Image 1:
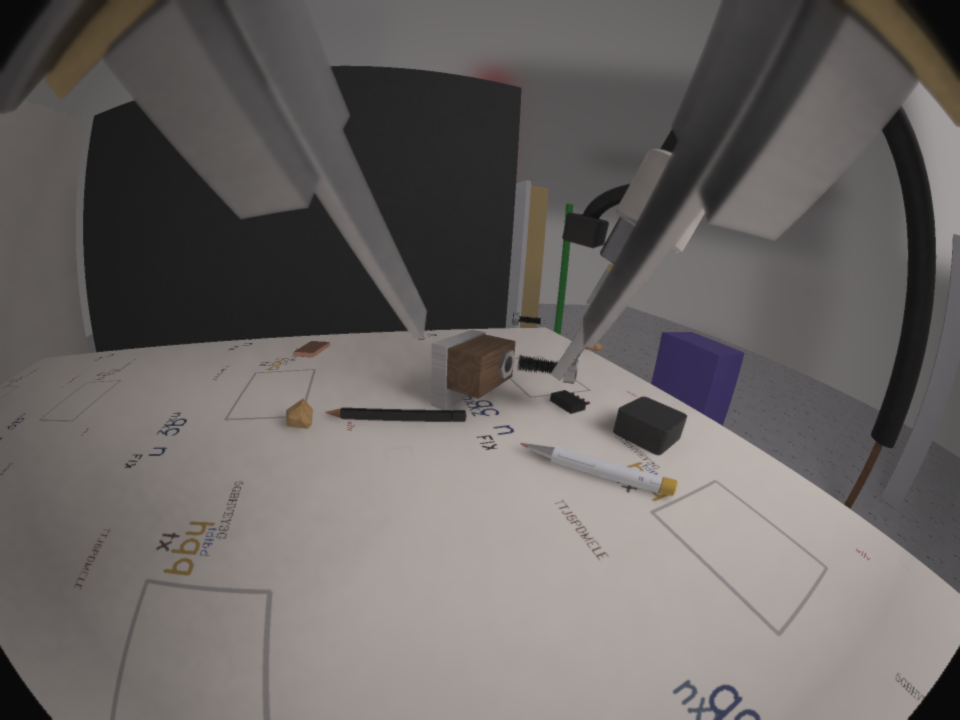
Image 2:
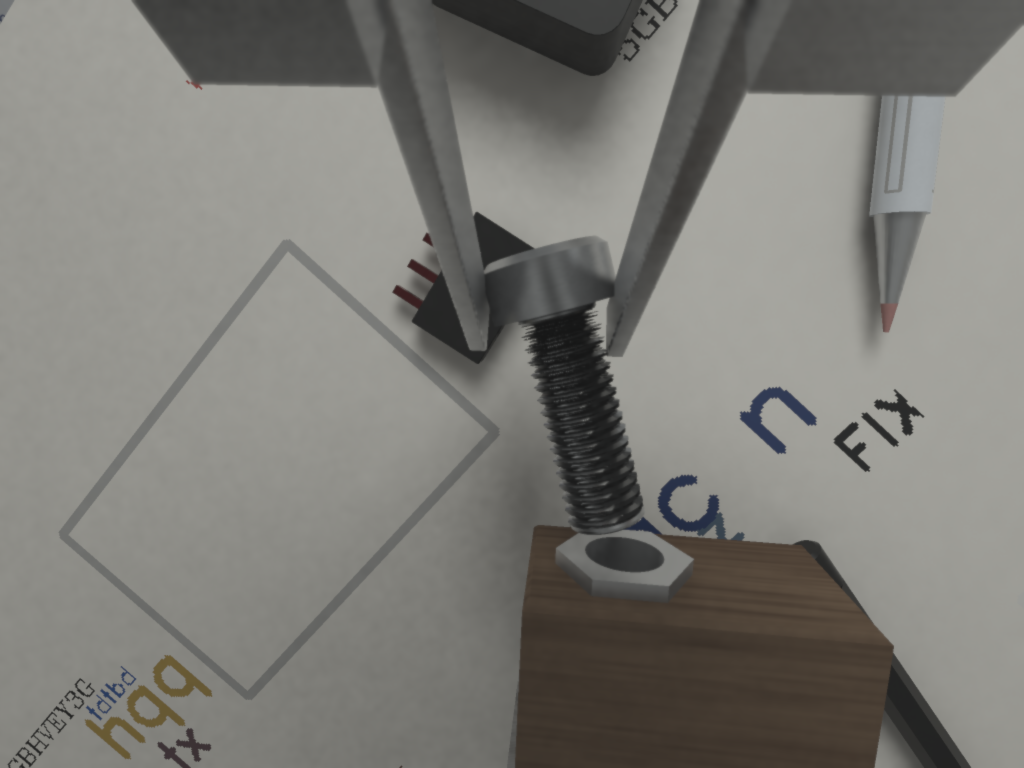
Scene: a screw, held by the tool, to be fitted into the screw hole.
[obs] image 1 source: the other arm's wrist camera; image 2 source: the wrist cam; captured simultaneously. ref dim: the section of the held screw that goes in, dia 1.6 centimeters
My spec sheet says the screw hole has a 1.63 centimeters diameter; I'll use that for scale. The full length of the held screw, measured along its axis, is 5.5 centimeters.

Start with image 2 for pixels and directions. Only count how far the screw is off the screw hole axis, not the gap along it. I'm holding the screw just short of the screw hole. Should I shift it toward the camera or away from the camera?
I should shift it away from the camera.

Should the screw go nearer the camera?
No

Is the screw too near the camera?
Yes

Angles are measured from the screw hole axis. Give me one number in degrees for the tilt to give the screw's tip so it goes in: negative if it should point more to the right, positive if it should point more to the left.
+17°

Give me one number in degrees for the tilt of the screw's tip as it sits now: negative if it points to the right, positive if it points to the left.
-17°

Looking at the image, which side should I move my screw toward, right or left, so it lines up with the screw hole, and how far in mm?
Right, 4 mm

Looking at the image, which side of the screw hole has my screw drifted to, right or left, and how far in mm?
Left, 4 mm

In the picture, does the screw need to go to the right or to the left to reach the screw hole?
It needs to go to the right.
